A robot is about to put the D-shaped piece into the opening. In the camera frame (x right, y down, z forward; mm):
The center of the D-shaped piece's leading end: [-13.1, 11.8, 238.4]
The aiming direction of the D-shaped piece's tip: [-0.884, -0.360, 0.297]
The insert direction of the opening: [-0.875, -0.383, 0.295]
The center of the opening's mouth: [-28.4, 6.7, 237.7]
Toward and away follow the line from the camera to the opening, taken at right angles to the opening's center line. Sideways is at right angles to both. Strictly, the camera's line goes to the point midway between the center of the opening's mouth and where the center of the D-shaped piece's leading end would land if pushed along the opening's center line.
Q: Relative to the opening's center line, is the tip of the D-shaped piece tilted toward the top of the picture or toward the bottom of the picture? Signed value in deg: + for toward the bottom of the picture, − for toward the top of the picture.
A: +1
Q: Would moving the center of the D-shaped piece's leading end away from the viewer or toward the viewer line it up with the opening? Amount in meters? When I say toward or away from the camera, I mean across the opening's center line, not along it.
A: 0.005 m toward
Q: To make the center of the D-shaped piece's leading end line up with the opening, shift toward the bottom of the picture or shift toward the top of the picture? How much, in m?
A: 0.002 m down
